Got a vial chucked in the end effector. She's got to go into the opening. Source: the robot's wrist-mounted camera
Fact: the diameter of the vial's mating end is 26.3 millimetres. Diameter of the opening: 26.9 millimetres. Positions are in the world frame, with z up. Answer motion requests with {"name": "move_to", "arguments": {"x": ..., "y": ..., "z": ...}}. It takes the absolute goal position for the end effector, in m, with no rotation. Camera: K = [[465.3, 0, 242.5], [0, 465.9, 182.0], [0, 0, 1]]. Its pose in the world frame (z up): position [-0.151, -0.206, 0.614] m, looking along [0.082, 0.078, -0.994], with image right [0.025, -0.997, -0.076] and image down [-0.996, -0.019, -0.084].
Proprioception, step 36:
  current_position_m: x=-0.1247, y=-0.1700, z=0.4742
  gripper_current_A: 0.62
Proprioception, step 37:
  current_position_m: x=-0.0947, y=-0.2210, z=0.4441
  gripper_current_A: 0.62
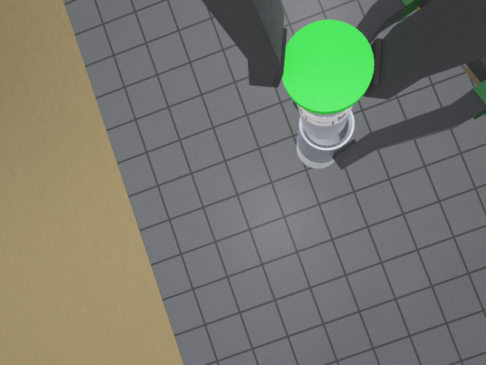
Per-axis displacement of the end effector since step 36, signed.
x=0.0300, y=-0.0510, z=-0.0301
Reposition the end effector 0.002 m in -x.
{"name": "move_to", "arguments": {"x": -0.0967, "y": -0.2210, "z": 0.4441}}
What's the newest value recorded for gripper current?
0.62 A
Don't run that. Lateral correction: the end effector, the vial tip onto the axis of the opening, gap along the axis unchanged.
{"name": "move_to", "arguments": {"x": -0.0958, "y": -0.2235, "z": 0.4442}}
